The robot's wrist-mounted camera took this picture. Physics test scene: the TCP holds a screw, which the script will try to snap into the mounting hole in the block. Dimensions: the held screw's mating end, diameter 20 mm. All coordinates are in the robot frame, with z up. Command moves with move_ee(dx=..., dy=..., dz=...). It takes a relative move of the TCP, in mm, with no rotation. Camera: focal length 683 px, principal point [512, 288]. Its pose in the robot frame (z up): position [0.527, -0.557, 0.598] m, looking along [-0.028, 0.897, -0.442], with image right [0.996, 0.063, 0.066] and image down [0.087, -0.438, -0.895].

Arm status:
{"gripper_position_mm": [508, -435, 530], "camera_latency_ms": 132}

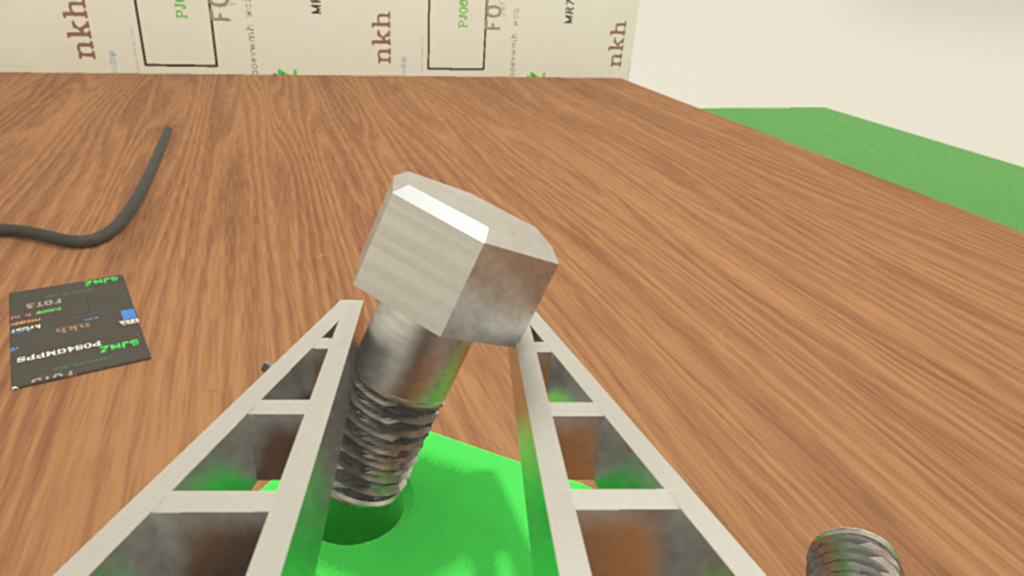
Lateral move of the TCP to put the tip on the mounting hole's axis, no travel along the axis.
move_ee(dx=0, dy=0, dz=0)

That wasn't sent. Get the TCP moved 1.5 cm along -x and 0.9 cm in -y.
move_ee(dx=-15, dy=-9, dz=0)

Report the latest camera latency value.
132 ms
